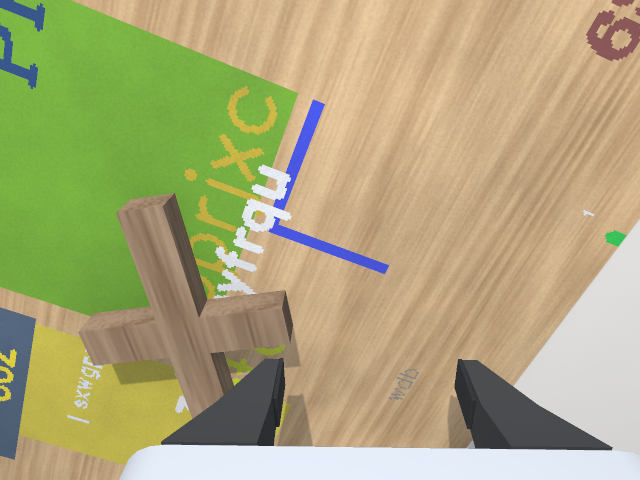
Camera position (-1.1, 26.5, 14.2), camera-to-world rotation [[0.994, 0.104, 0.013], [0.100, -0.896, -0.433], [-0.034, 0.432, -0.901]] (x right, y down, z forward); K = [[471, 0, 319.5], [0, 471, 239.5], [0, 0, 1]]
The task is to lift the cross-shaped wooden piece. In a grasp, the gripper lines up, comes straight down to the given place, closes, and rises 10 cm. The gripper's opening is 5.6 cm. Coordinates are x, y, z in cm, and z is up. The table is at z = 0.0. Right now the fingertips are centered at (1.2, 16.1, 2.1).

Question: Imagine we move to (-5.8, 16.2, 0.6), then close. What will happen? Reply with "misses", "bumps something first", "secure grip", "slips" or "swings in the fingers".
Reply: bumps something first

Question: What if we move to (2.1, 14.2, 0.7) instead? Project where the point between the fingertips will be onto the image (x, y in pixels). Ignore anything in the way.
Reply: (384, 389)

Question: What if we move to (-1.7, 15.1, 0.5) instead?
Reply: (284, 358)
